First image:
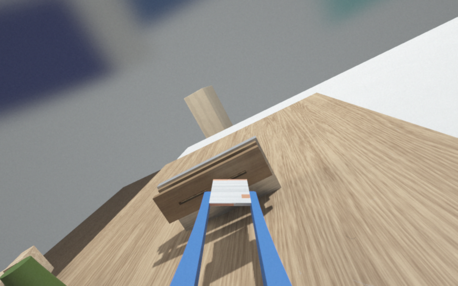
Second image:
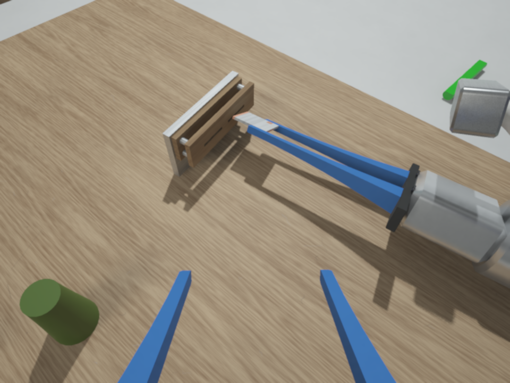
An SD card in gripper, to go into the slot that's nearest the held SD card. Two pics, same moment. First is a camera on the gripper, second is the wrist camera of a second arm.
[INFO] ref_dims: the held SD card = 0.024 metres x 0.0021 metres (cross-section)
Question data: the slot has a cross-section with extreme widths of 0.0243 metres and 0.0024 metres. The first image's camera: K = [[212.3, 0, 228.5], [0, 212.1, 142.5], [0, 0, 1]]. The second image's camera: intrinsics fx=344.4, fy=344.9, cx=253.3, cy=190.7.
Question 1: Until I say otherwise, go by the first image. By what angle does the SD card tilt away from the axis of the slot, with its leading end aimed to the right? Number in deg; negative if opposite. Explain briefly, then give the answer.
Leading end at [230, 180]
30 mm back along its center line: [230, 202]
If it were straight, that would be at [230, 202]
The difference has a component of 0.0 px to the left
At about 1.72 px/mm, that's 0.0 / 1.72 = 0.0 mm
Its rear end leans asin(0.0 / 30) = 0° that way
Final answer: 0
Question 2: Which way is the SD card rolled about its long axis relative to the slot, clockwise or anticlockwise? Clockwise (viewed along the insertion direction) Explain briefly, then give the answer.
Across its leading end, its midline runs from [213, 180] to [246, 180]
Matched to the slot, that would run from [215, 187] to [245, 173]
So it's rolled about 27° clockwise
Final answer: Clockwise
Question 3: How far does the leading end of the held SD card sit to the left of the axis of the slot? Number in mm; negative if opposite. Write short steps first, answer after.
Leading end at [230, 180], slot at [231, 178]
Gap along the axis ≈ 4.3 mm
Pushed straight in, it lands at [230, 178]
Its miss has a component of 1.3 px to the left
Scale that way ≈ 1.36 px/mm
Offset = 1.3 / 1.36 = 1.0 mm
Final answer: 1.0
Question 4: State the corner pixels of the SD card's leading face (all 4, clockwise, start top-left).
[213, 179], [246, 179], [246, 181], [213, 182]
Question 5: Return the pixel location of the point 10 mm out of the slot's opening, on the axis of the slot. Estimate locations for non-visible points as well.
[231, 184]
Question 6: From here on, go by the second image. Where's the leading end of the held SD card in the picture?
[239, 114]
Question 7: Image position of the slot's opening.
[236, 113]
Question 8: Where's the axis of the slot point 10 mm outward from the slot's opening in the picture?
[246, 117]
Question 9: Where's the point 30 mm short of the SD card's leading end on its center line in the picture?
[270, 128]
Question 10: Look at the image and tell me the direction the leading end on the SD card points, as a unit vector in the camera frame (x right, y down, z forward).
[-0.84, -0.44, 0.30]
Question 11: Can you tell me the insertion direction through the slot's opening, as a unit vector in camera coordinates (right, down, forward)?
[-0.84, -0.44, 0.30]
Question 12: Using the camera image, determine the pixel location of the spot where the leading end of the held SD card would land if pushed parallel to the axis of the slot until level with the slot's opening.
[235, 113]
